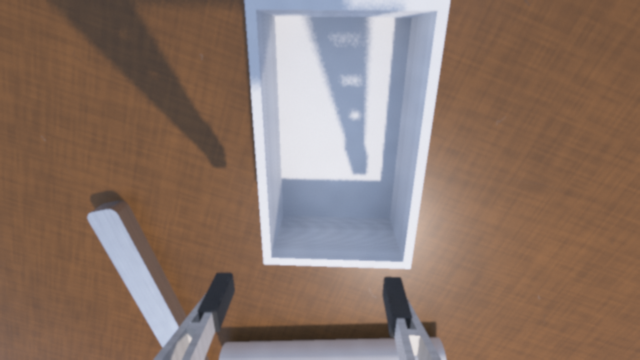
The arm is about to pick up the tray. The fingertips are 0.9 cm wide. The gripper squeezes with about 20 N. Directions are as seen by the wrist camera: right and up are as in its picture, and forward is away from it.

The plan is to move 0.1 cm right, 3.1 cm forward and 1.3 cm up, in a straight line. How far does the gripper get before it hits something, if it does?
About 1.8 cm

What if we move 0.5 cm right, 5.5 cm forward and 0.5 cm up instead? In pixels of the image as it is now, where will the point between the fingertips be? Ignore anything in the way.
(319, 248)

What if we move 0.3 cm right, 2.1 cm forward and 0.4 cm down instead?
(314, 279)

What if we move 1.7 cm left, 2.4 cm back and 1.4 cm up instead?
(262, 268)
